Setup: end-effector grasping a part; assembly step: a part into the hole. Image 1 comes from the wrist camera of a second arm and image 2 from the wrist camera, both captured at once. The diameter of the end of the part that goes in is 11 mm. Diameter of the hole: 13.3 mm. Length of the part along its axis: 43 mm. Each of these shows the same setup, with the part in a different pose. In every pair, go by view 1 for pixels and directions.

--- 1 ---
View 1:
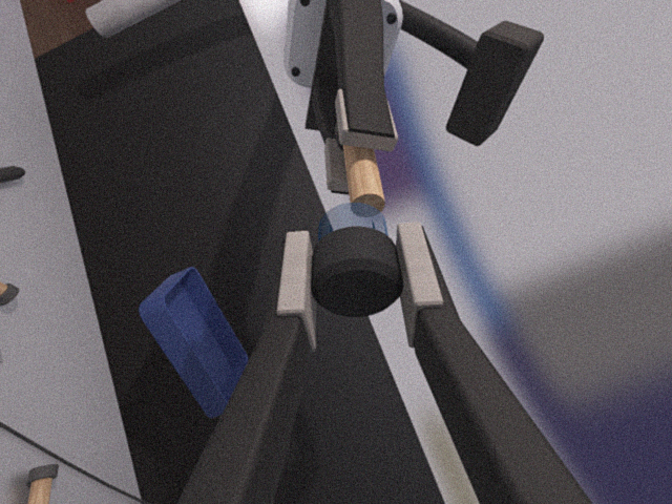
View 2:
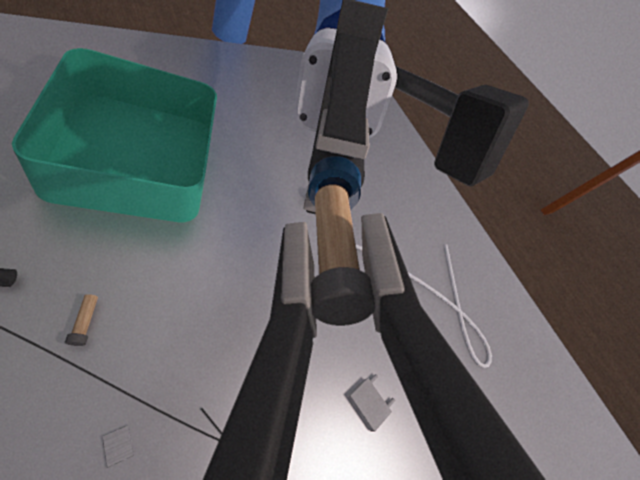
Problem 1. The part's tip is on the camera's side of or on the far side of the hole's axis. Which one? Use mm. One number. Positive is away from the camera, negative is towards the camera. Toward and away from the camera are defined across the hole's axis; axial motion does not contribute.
1.7

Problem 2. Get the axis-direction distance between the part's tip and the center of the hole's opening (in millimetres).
12.1 mm

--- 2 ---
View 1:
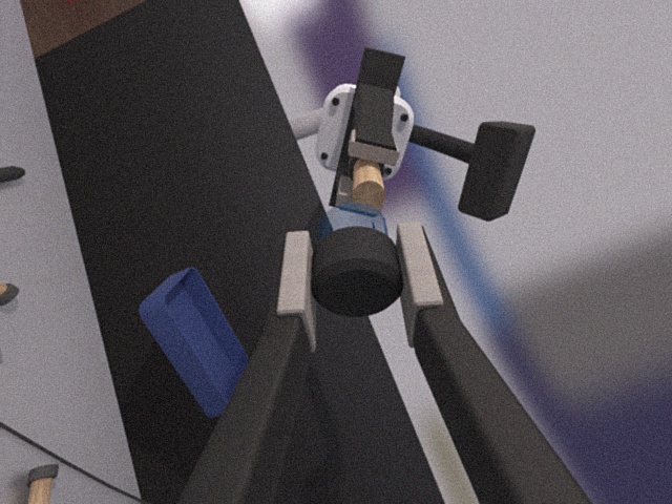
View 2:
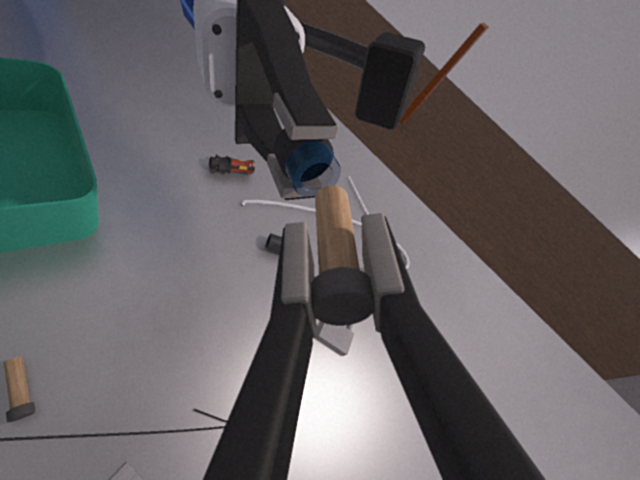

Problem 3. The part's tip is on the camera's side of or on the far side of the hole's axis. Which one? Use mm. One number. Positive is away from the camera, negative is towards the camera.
3.4

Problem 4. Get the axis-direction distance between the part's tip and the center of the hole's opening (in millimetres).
19.1 mm

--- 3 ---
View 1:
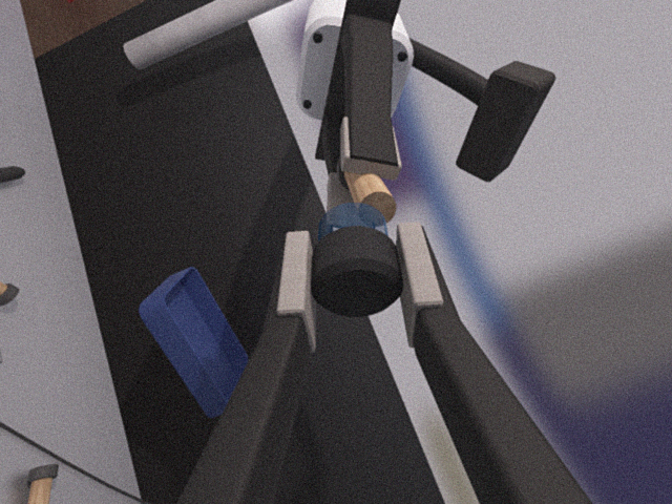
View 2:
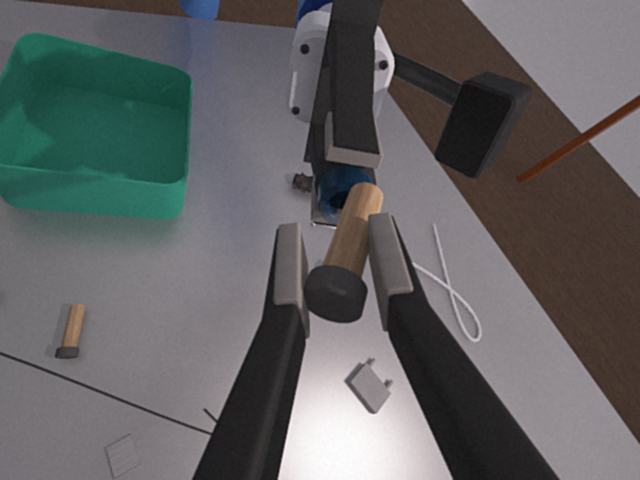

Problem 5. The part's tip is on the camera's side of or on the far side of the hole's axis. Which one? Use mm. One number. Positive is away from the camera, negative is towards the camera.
-4.1

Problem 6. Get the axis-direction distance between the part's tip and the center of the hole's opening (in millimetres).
2.6 mm

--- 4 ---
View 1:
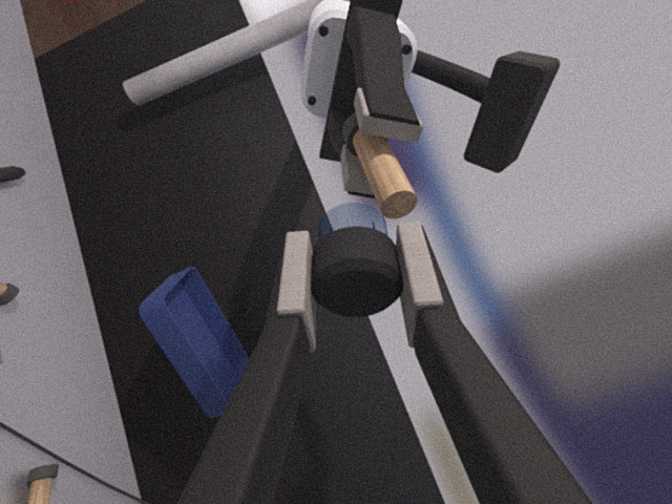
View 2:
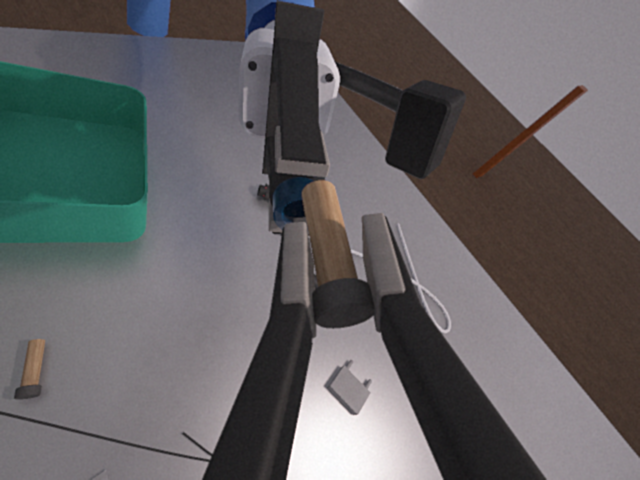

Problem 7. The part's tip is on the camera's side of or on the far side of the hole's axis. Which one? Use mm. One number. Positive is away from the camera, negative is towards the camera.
-2.0

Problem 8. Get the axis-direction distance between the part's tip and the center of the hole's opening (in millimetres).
4.9 mm
